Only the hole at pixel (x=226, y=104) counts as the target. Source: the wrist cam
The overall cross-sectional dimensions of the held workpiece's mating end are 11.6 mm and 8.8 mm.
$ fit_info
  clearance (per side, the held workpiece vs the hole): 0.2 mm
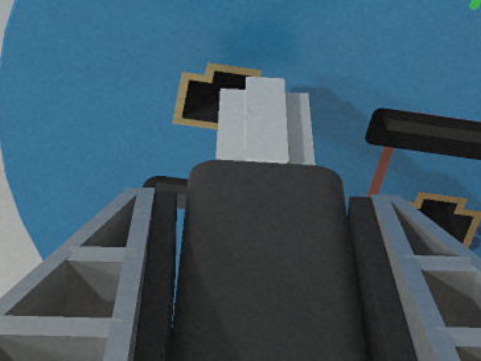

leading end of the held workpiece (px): [262, 109]
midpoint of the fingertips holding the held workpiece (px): [260, 234]
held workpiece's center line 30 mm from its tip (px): [265, 317]
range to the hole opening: 11.4 cm
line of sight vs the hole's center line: 40°
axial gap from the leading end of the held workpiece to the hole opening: 6.8 mm
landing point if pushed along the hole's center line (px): [260, 77]
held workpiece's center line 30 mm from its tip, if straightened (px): [277, 315]
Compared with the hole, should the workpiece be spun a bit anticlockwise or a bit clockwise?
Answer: clockwise
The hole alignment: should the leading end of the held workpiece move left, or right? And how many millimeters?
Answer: left, 5.1 mm
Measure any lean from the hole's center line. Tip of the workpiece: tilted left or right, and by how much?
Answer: Right by 2°
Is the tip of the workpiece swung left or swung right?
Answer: It's swung right.
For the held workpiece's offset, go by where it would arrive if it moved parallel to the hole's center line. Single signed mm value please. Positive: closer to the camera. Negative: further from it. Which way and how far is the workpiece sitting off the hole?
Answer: 4.7
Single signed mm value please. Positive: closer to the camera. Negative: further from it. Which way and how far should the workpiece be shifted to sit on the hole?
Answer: -4.7
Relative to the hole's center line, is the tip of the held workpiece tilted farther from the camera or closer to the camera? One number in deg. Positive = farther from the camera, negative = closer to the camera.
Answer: 0
